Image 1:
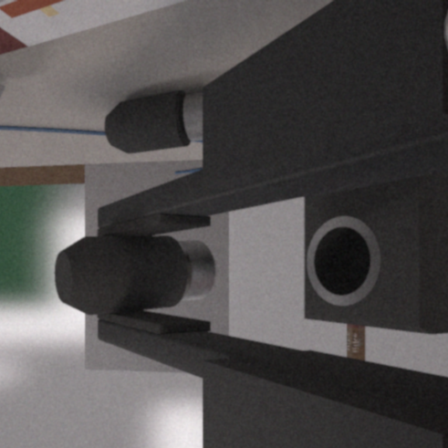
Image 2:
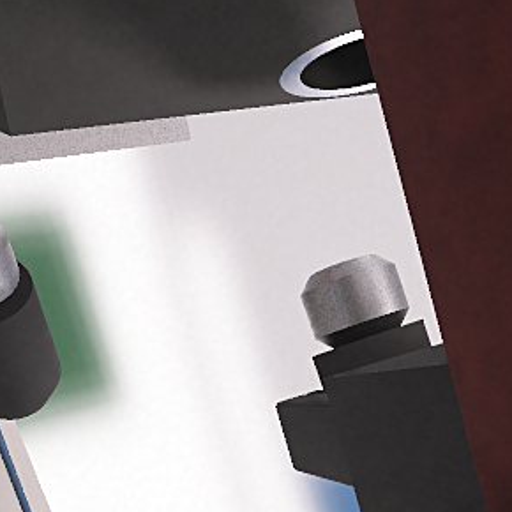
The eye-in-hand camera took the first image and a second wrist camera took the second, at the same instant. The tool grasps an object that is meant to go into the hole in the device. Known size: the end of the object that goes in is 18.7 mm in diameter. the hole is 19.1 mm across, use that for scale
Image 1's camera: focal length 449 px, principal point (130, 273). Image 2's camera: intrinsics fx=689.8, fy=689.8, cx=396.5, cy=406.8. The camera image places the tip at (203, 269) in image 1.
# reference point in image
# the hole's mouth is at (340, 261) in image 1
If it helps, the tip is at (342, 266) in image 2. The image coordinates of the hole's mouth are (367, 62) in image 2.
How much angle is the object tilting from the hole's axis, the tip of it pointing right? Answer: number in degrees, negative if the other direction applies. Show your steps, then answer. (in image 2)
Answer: Tip at (342, 266)
10 mm back along its center line: (360, 317)
If it were straight, that would be at (356, 318)
The difference has a component of 4.2 px right
At about 5.32 px/mm, that's 4.2 / 5.32 = 0.8 mm
Its rear end leans asin(0.8 / 10) = 5° that way, so its tip points left
Answer: -5
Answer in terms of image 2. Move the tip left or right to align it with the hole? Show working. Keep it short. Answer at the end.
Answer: Tip at (342, 266), hole at (367, 62)
Gap along the axis ≈ 24.1 mm
Pushed straight in, it lands at (308, 134)
Its miss has a component of 72.8 px left
Scale that way ≈ 6.28 px/mm
Offset = 72.8 / 6.28 = 11.6 mm
Answer: right
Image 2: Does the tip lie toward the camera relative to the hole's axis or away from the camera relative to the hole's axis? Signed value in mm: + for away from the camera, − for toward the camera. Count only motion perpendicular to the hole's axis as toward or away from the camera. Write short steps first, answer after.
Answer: Image 2: tip at (342, 266), hole at (367, 62)
Image 1: tip at (203, 269), hole at (340, 261)
Let g be the gap along the axis, d the offset away from image 2's camera, and s the offset to the right in image 2
s ≈ -11.6 mm
In image 2 it looks 31.6 mm out along the axis: 0.95 g + 0.3 d + 0.02 s = 31.6
In image 1 it looks 3.3 mm across the axis (down is positive): 0.46 d + 0.89 s = 3.3
Solving: g = 24.2 mm, d = 29.6 mm
Answer: 29.6
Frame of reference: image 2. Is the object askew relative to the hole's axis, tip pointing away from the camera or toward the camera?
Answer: away
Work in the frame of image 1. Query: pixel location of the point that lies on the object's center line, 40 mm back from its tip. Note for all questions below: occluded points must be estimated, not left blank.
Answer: (87, 275)
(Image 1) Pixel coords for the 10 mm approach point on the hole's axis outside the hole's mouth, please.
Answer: (312, 260)
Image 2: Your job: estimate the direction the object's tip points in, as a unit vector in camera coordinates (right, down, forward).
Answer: [-0.32, -0.94, -0.10]
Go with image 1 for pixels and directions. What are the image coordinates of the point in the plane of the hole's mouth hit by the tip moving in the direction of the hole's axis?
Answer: (264, 269)
